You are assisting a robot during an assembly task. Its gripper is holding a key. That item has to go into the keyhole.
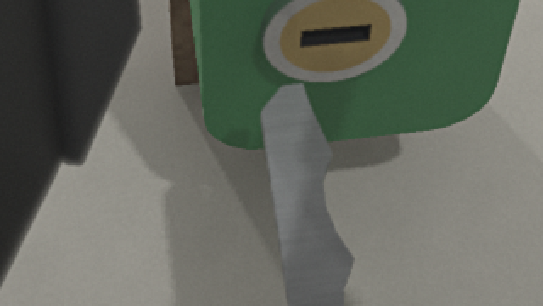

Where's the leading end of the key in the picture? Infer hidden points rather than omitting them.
(291, 89)
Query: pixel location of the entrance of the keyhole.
(335, 35)
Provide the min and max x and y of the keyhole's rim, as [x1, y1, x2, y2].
[300, 23, 371, 47]
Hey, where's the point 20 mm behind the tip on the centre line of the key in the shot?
(319, 253)
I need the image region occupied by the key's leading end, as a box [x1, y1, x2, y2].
[281, 83, 302, 96]
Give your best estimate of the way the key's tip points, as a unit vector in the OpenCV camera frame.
[-0.16, -0.79, 0.59]
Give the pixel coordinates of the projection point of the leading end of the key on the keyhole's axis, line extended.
(347, 84)
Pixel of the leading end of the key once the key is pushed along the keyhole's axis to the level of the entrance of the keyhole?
(282, 40)
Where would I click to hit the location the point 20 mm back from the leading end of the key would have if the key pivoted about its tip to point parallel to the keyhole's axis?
(321, 240)
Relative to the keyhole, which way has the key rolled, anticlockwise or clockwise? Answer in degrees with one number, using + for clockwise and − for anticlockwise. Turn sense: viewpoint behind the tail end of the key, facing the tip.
-1.1
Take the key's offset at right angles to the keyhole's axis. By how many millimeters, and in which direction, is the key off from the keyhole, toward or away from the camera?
1.3 mm toward the camera
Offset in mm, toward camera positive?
1.3 mm
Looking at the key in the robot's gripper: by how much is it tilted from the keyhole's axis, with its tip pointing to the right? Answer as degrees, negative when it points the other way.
1.7
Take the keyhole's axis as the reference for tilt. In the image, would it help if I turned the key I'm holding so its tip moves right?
No
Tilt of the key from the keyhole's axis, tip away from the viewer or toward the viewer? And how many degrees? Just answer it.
Toward, 8.9 degrees
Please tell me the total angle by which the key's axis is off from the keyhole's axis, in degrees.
9.1 degrees
